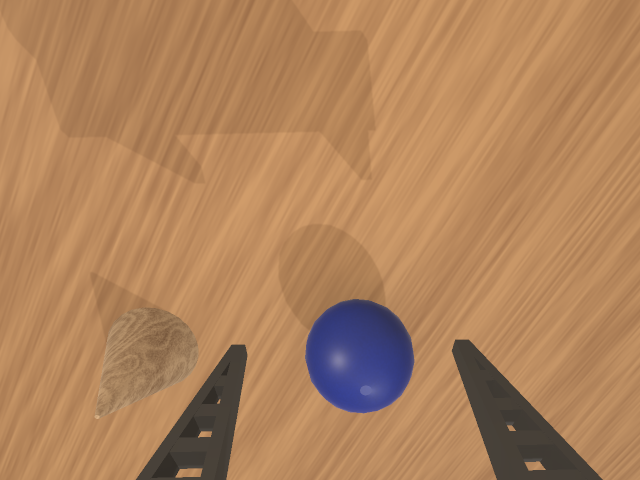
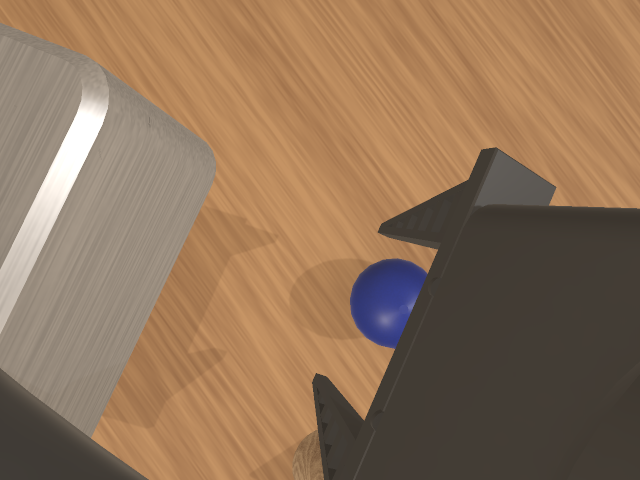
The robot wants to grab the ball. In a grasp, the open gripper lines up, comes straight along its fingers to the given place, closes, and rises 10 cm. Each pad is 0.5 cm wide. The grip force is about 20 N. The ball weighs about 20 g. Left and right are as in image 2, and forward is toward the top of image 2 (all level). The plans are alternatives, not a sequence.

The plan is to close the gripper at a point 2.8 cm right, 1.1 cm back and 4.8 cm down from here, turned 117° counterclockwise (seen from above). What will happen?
A finger hits the table on the way in.

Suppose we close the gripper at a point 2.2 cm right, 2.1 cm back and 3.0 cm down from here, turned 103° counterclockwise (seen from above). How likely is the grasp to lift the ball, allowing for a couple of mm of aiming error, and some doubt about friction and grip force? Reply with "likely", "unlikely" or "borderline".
unlikely

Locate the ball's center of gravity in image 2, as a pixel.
[394, 302]

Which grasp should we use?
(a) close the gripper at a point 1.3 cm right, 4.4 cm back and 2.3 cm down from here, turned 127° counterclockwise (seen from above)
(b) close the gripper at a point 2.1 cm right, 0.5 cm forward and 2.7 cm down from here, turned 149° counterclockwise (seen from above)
(b)

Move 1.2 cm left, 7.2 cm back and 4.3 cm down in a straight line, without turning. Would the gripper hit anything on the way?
Yes
